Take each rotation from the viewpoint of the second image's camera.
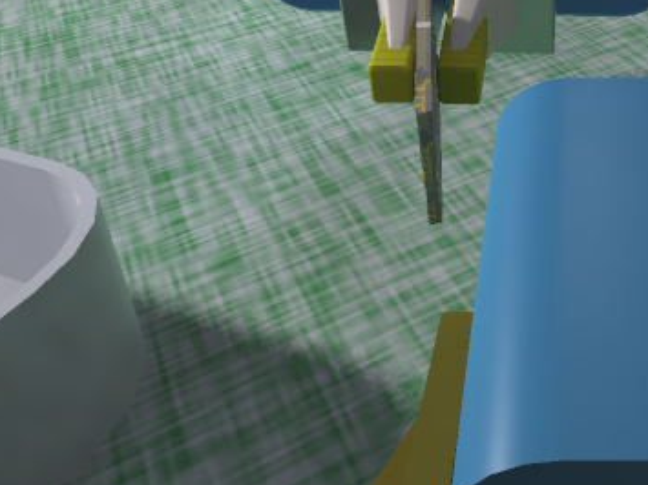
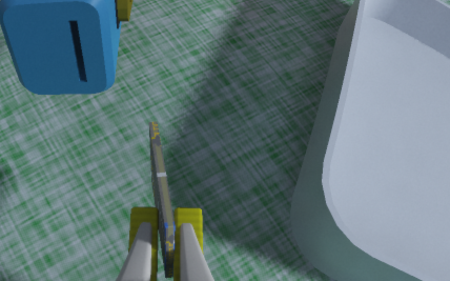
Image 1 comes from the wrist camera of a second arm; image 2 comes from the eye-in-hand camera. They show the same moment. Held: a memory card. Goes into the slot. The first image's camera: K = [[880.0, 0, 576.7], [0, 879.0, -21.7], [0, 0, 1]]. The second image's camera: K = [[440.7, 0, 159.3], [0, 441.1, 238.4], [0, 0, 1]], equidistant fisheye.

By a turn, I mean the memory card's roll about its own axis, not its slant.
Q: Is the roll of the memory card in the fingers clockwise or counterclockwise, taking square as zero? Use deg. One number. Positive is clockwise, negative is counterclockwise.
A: -1

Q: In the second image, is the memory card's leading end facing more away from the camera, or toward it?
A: Away
